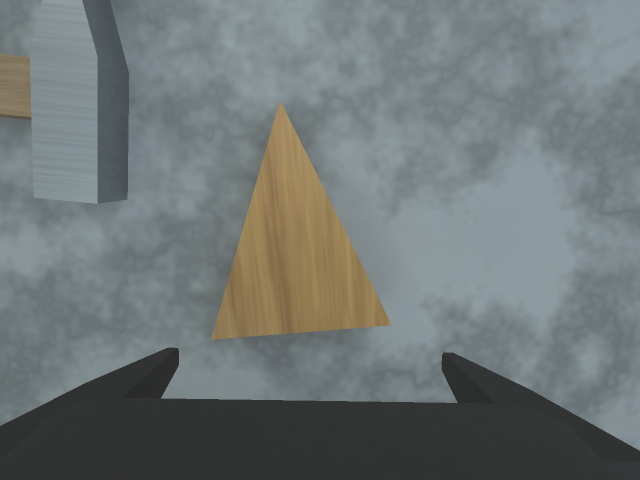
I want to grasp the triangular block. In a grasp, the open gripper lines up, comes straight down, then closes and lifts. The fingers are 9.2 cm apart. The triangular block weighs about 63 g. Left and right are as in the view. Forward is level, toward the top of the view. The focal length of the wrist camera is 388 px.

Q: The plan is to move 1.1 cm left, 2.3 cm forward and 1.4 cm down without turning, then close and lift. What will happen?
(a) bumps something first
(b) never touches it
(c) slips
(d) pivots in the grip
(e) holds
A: b

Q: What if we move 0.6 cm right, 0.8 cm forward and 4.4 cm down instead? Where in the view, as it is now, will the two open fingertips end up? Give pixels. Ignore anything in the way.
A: (224, 294) and (425, 298)

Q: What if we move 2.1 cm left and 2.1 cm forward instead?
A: (113, 296) and (384, 302)

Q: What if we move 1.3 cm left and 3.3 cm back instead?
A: (149, 440) and (402, 444)

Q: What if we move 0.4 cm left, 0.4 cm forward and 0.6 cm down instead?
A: (173, 337) and (427, 341)
